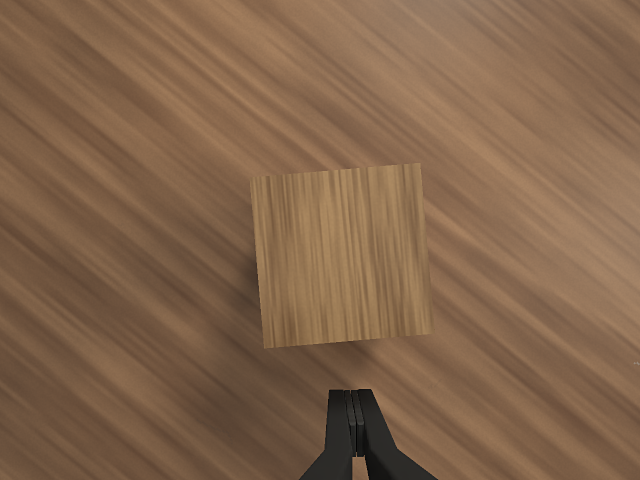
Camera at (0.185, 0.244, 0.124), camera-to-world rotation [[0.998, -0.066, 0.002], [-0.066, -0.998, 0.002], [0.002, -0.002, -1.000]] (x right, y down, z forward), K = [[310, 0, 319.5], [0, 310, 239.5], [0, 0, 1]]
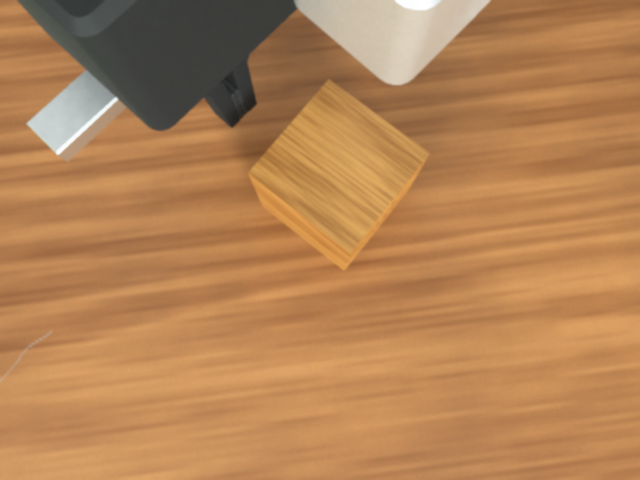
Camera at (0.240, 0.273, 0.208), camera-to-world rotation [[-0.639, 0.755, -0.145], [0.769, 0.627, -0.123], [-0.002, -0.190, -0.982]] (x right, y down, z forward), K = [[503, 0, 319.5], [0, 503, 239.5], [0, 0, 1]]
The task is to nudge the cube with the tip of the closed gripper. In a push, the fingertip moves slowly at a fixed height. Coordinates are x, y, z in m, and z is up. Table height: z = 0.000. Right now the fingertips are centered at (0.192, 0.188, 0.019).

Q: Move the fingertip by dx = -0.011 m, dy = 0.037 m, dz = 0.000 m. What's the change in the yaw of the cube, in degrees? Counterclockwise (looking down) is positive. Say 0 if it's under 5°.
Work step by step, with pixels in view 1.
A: The push goes from (350, 403) to (309, 297).
In view 1, it goes mostly up.
The center of mass is at (337, 252).
The push's line passes left of the center of mass.
Pushing up, left of the center of mass, turns it clockwise.
Answer: -12

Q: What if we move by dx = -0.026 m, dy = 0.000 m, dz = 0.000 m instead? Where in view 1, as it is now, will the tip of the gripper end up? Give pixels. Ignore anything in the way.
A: (272, 409)

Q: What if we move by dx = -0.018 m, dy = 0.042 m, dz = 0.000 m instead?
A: (288, 283)

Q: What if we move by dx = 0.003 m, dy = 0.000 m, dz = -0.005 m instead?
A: (357, 396)
